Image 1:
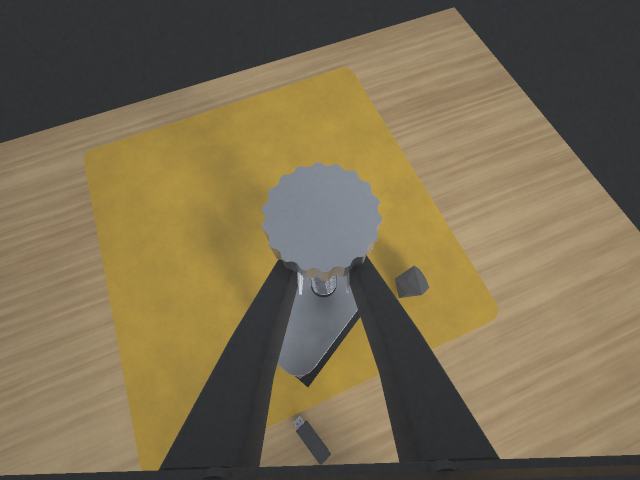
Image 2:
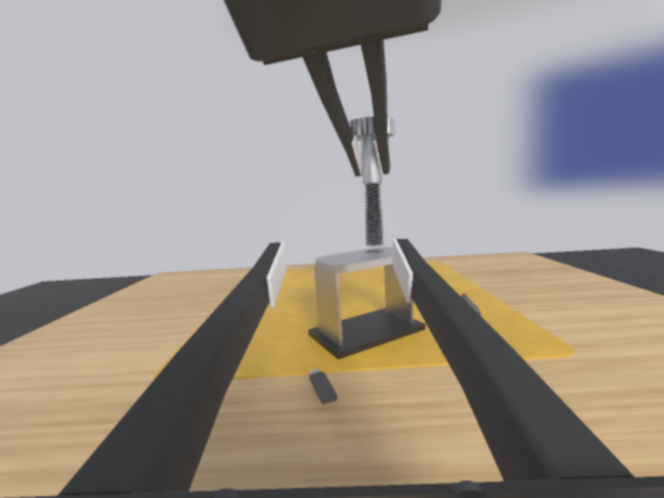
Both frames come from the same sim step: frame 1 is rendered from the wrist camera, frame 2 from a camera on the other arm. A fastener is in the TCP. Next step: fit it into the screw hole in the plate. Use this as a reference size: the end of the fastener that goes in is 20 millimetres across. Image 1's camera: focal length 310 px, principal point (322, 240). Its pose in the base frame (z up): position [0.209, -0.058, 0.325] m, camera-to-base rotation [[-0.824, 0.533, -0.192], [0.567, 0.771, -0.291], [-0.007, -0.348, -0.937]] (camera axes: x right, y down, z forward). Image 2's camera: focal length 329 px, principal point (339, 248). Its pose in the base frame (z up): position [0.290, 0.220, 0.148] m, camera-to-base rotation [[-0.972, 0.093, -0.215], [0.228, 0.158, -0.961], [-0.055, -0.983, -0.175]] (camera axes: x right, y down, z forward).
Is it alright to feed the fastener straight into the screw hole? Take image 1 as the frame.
Yes. It's lined up and straight, so guide it straight in.
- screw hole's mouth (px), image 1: (323, 284)
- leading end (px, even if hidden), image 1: (323, 282)
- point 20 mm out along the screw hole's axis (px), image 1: (323, 278)
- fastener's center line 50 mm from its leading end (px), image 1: (323, 264)
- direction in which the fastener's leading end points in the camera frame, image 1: [0.01, 0.35, 0.94]
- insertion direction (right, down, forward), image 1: [0.01, 0.35, 0.94]
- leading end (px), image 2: (374, 245)
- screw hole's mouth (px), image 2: (374, 251)
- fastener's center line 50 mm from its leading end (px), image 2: (372, 196)
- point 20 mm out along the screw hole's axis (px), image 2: (374, 232)
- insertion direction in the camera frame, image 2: [0.06, 0.98, 0.18]
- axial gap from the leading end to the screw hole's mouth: 0.66 cm
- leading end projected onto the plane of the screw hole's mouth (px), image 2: (375, 251)
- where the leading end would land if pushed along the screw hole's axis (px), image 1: (323, 284)
